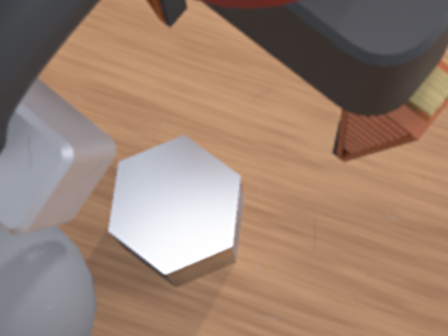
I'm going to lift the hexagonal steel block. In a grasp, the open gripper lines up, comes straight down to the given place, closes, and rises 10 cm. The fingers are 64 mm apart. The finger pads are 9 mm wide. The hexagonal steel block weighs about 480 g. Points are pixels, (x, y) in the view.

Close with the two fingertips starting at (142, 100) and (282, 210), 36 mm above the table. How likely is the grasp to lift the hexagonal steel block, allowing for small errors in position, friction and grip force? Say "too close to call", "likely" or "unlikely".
too close to call
